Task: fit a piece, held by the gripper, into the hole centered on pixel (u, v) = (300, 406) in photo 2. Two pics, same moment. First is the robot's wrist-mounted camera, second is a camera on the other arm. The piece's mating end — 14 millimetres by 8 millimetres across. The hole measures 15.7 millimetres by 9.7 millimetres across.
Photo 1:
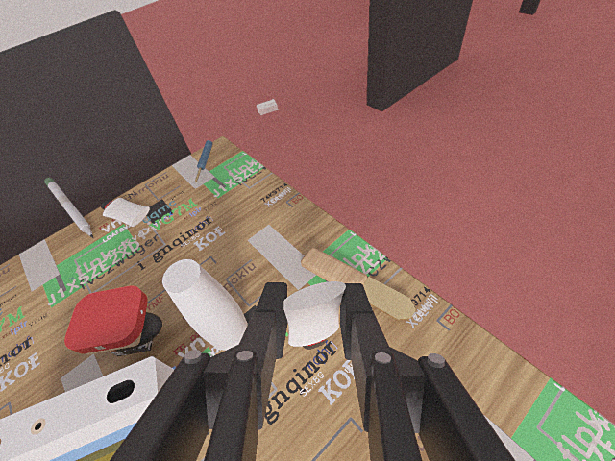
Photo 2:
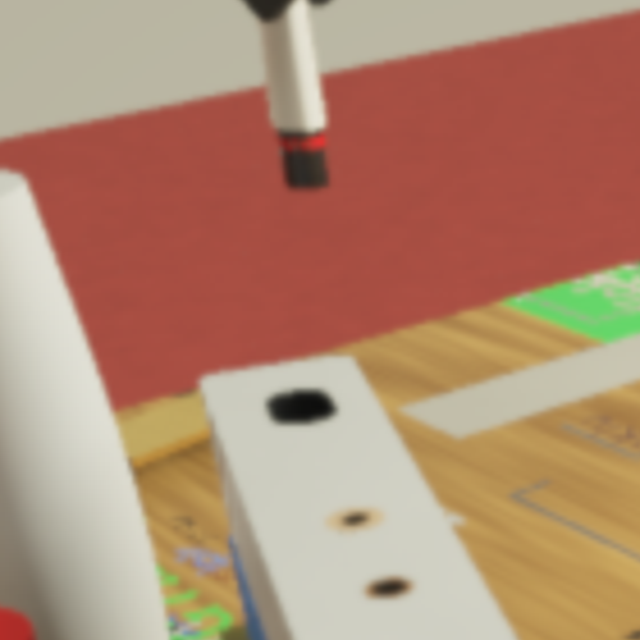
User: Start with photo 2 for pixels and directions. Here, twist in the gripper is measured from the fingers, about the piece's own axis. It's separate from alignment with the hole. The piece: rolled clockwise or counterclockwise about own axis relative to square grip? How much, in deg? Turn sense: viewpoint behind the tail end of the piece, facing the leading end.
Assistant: counterclockwise, 21°

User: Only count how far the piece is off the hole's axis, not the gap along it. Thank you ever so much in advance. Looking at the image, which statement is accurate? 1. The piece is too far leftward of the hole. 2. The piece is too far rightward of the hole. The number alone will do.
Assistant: 2

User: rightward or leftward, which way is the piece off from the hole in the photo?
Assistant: rightward

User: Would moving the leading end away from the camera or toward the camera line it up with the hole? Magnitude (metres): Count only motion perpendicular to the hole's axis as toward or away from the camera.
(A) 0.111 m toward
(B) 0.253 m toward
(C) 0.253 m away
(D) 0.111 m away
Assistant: A

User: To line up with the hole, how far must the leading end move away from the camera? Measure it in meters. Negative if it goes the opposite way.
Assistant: -0.111

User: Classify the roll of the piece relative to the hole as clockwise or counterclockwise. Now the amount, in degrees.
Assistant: clockwise, 2°
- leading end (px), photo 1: [313, 341]
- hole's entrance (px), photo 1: [120, 391]
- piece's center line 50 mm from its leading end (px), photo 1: [314, 301]
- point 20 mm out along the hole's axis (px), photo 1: [97, 383]
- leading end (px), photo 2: [307, 185]
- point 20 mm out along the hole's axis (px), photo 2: [275, 267]
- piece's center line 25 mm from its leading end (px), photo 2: [285, 41]
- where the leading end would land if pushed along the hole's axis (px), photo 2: [310, 205]
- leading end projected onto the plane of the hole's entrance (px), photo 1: [314, 343]
